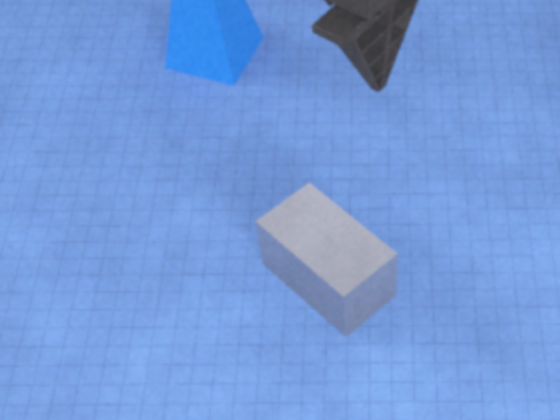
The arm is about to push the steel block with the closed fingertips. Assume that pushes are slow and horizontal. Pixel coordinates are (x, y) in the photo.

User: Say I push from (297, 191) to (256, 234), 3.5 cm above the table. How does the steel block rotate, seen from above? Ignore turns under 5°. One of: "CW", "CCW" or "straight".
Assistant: CCW
